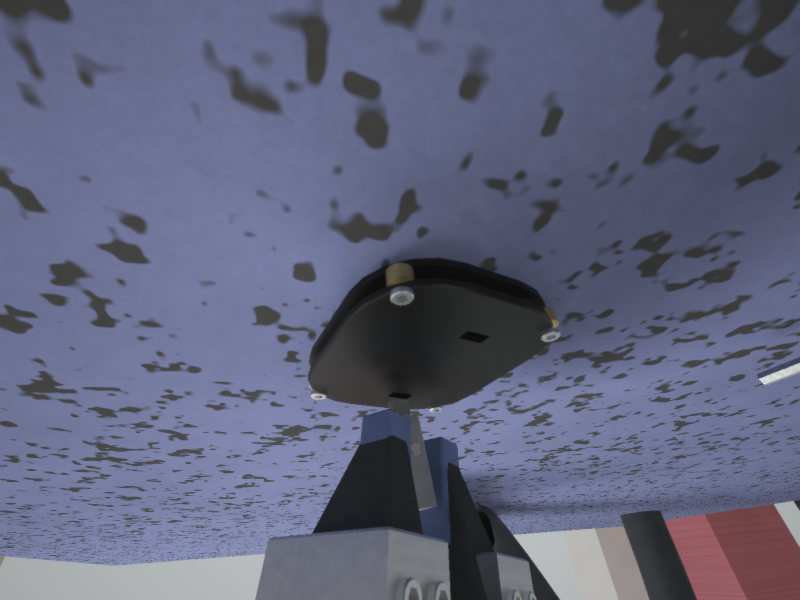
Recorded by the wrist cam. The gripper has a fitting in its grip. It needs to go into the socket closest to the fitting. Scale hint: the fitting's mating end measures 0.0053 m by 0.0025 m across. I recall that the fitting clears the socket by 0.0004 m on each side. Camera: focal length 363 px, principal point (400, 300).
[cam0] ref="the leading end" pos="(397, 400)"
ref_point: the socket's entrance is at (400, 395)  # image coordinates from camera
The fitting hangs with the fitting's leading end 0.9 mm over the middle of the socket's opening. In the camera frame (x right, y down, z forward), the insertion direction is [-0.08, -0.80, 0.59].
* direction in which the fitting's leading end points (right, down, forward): [-0.18, -0.83, 0.53]
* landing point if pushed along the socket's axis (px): (397, 397)
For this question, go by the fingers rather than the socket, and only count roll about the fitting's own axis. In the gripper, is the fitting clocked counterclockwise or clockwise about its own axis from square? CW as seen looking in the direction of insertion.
counterclockwise
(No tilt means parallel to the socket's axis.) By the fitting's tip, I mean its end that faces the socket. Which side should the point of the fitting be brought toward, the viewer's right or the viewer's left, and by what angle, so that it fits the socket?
The viewer's right, 6°
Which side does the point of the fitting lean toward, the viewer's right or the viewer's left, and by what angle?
The viewer's left, 6°
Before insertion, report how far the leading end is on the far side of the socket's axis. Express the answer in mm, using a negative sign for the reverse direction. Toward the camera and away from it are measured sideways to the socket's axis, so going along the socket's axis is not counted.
1.2
